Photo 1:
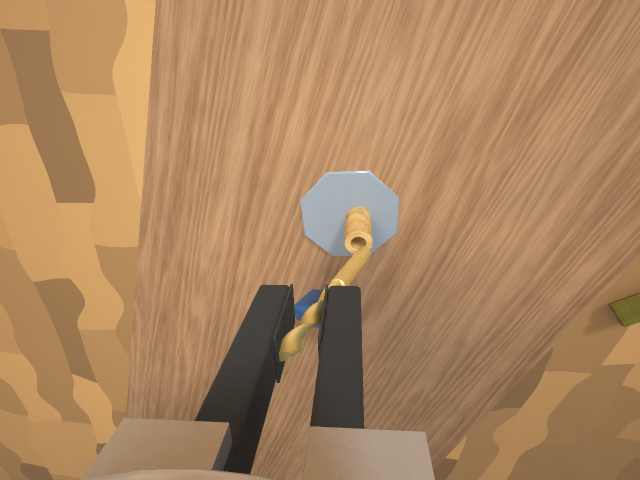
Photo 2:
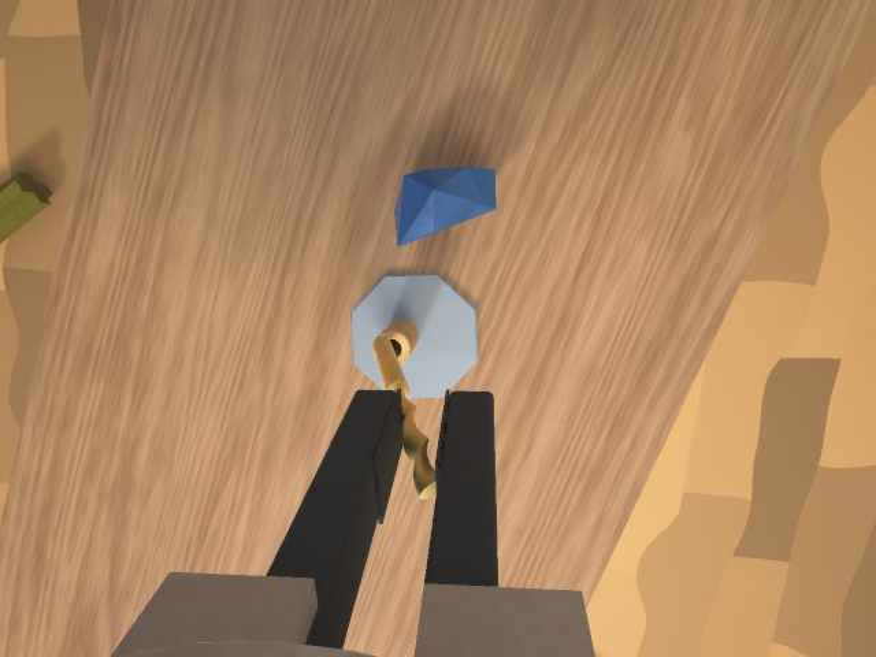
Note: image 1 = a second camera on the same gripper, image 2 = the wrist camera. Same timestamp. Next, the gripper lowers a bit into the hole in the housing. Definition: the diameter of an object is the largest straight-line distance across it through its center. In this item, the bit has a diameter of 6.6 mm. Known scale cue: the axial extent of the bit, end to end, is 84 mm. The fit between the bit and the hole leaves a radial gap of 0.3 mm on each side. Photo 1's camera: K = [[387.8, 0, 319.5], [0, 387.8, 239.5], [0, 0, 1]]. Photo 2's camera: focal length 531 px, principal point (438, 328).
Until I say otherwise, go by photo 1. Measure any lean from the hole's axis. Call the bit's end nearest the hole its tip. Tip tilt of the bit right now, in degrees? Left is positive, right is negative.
-17.6°

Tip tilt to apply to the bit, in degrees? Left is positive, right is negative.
+17.6°

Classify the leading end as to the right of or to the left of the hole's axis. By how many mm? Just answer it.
Right, 2.8 mm

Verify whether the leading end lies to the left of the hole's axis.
No

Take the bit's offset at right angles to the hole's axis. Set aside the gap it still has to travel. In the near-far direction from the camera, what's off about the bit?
It's too far from the camera.

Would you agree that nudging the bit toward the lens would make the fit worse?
No

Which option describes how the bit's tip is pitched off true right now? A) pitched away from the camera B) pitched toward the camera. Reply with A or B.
A

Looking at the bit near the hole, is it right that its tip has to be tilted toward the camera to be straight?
Yes
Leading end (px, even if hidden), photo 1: (364, 252)
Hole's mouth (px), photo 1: (358, 243)
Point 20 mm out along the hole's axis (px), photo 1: (358, 268)
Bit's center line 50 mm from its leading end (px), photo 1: (325, 301)
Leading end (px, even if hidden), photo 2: (381, 344)
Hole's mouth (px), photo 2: (391, 349)
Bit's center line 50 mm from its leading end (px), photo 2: (405, 412)
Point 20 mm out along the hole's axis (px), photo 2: (380, 361)
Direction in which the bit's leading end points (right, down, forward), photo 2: [-0.23, -0.34, 0.91]
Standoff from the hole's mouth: 3.4 mm
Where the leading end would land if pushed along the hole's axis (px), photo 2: (383, 342)
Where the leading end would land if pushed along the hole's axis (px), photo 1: (364, 248)

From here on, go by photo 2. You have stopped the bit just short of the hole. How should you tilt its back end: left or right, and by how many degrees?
Left, 18.0°

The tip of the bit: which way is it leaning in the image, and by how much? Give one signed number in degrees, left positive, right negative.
18.0°

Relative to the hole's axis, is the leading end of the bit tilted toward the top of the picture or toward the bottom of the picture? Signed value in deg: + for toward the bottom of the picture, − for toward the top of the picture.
-10.5

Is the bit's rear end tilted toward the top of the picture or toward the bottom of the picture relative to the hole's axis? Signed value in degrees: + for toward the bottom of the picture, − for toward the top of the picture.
10.5
